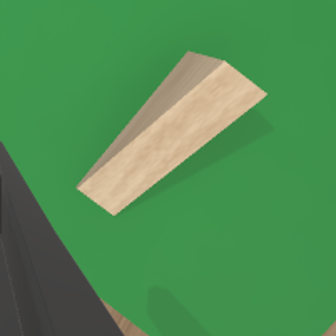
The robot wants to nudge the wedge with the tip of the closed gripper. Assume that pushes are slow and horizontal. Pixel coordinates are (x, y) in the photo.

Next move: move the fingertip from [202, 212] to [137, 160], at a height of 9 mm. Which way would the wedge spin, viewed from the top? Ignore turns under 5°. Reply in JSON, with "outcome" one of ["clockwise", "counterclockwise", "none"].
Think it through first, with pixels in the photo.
In the photo, it goes mostly left.
The center of mass is at [176, 120]. Projected to the push's height, it's at [171, 117].
The push's line passes below the center of mass.
Pushing left, below the center of mass, turns it clockwise.
Answer: {"outcome": "clockwise"}
